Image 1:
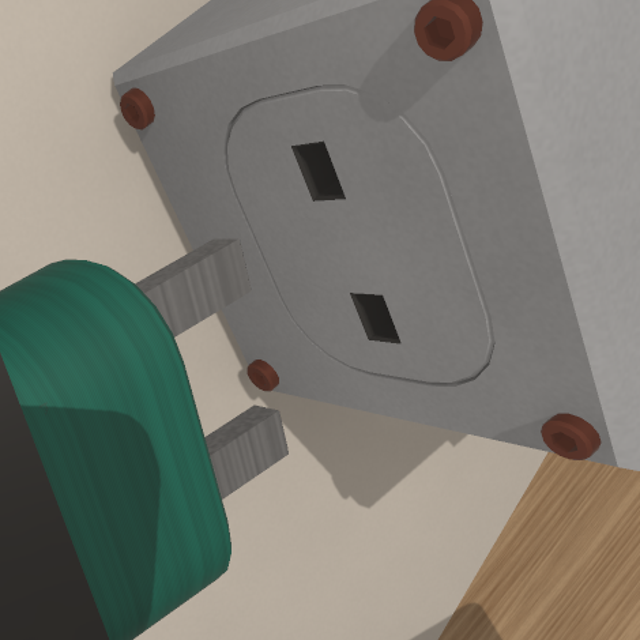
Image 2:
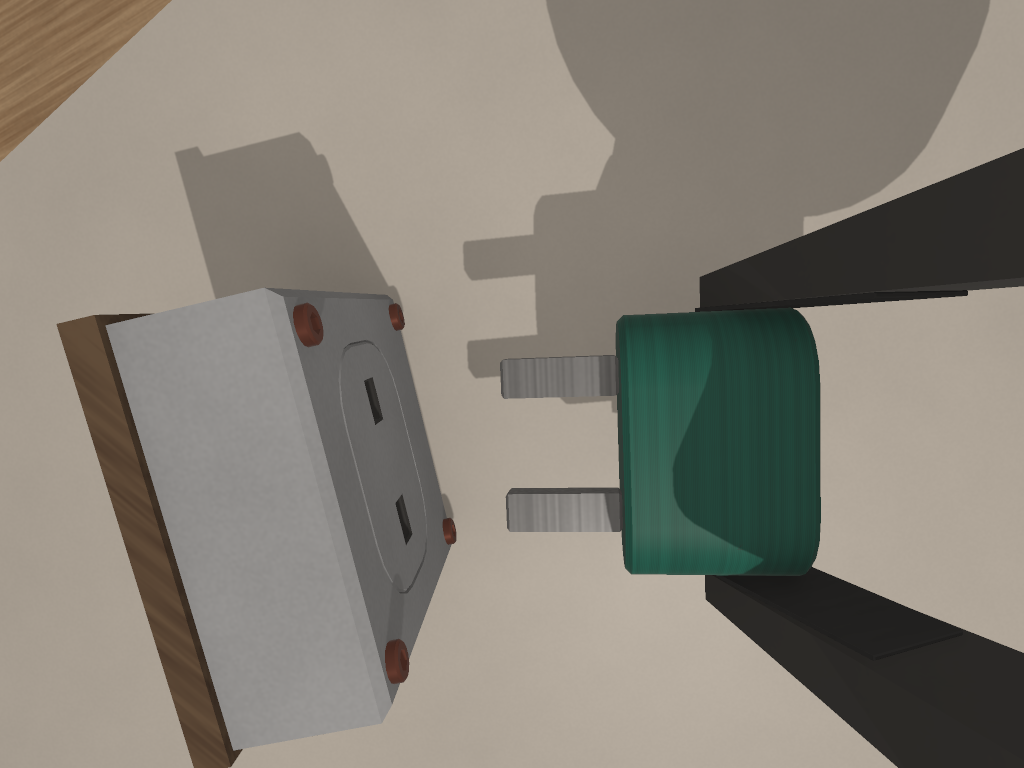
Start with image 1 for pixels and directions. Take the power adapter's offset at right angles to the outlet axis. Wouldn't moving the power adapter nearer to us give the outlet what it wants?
No

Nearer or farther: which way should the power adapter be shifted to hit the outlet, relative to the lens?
Farther

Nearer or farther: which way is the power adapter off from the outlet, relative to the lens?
Nearer

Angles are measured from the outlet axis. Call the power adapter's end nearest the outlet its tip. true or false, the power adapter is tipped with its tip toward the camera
false

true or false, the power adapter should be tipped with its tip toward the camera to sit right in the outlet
true

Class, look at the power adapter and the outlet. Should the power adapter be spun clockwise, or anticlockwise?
anticlockwise

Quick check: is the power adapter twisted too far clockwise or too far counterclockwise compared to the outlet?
clockwise

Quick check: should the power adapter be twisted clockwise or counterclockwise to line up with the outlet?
counterclockwise

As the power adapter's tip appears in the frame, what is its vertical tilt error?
Tip tilted down
